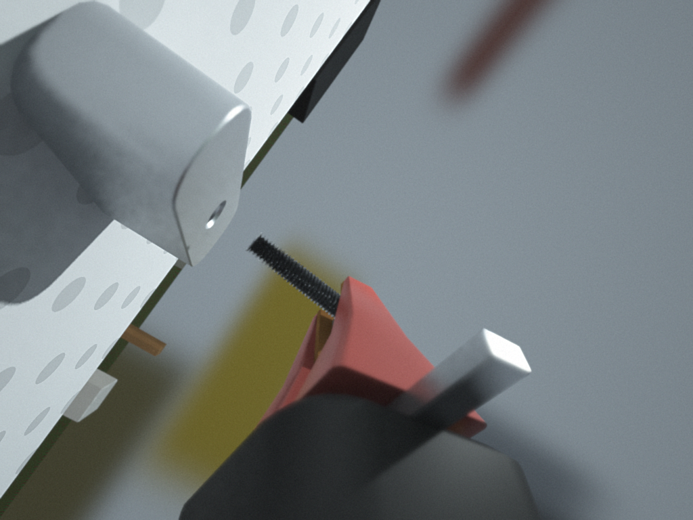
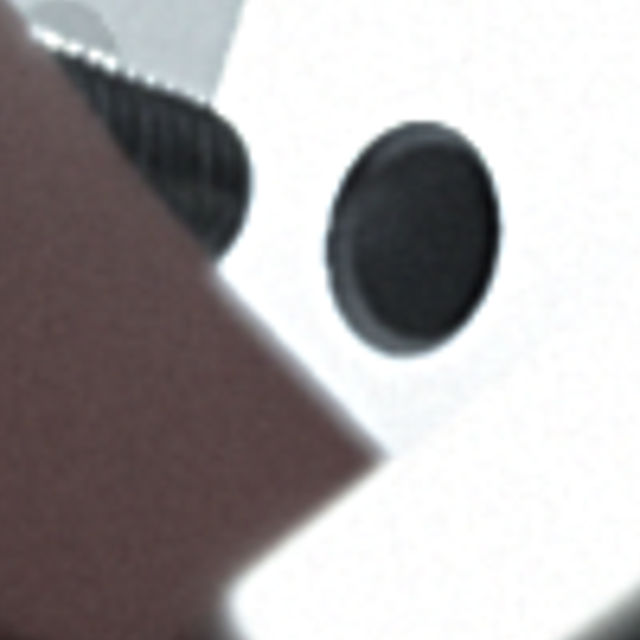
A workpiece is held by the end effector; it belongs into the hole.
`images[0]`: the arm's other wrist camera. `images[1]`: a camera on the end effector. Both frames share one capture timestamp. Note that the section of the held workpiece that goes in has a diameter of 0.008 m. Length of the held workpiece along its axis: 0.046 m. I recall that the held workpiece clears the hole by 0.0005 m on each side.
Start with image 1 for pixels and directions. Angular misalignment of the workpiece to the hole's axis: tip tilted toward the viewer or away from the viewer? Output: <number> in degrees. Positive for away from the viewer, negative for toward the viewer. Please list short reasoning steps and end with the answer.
If it were straight, the workpiece would be seen about 86° from end-on
It's seen about 89° from end-on
Its tail end leans 89 - 86 = 3° away from the viewer, so its tip points toward the viewer
Answer: -3
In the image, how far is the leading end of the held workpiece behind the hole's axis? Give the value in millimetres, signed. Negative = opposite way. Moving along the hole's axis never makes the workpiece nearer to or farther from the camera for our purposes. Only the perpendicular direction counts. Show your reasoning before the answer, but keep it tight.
Image 1: tip at [253, 241], hole at [216, 214]
Image 2: tip at [190, 195], hole at [411, 236]
Let g be the gap along the axis, d the offset away from image 1's camera, and s the offset downward in image 1
s ≈ 0.7 mm
In image 1 it looks 13.7 mm out along the axis: 0.98 g + 0.19 d = 13.7
In image 2 it looks 0.8 mm across the axis (down is positive): -0.98 d - 0.18 s = 0.8
Solving: g = 14.2 mm, d = -0.9 mm
Answer: -0.9
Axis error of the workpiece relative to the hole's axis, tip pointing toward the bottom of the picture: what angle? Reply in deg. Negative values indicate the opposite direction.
-5
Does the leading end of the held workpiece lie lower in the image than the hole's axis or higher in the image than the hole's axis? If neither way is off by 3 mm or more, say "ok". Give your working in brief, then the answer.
Tip at [253, 241], hole at [216, 214]
Gap along the axis ≈ 14.1 mm
Pushed straight in, it lands at [214, 216]
Its miss has a component of 2.3 px toward the bottom of the picture
Scale that way ≈ 3.19 px/mm
Offset = 2.3 / 3.19 = 0.7 mm
Answer: ok
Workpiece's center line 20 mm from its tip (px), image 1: [301, 279]
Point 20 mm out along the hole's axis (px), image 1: [270, 249]
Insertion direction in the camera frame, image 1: [-0.82, -0.55, -0.16]
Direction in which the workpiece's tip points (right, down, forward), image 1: [-0.76, -0.62, -0.21]
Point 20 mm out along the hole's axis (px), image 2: [77, 144]
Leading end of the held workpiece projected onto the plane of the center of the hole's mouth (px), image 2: [421, 257]
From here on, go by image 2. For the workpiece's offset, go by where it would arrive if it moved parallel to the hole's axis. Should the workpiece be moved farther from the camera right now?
Yes
